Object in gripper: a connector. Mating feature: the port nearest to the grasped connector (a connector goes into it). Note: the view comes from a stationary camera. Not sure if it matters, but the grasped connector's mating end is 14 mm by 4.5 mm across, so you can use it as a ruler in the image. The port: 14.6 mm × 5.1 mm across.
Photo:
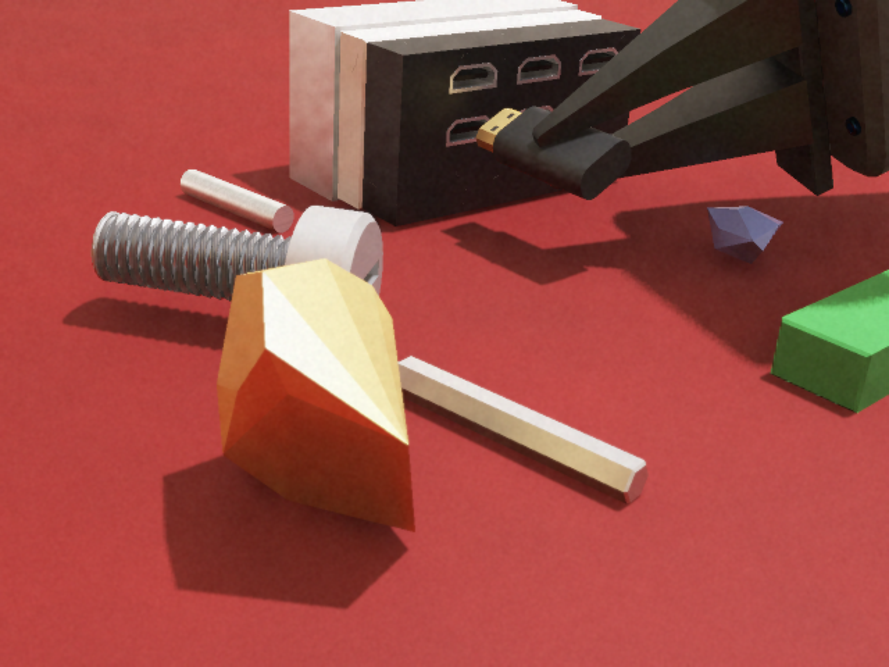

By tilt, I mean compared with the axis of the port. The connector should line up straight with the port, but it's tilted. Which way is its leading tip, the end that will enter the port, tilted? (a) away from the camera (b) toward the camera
b
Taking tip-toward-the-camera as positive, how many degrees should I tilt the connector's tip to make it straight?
-3.5 degrees
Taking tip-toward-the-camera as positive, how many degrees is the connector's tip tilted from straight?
3.5 degrees
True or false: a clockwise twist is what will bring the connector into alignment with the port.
True
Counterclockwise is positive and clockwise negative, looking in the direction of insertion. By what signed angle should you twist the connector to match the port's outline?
-26.1°
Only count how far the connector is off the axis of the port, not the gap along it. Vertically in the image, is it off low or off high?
High
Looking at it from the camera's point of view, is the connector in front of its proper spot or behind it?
front
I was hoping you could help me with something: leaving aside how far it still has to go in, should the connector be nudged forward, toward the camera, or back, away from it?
back
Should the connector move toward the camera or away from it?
away
